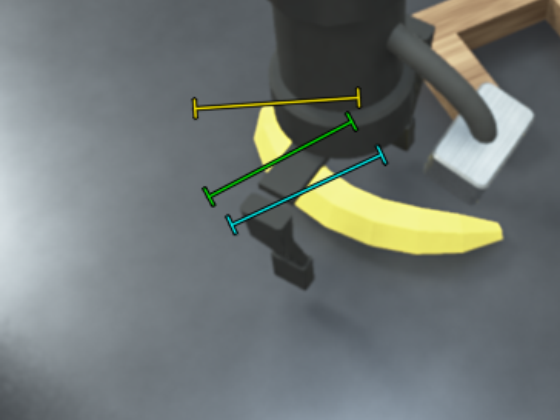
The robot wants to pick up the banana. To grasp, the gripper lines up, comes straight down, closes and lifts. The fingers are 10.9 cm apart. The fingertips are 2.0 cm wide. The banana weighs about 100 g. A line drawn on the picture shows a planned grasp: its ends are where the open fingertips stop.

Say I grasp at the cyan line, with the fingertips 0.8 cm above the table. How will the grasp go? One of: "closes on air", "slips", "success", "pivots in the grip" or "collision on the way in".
success
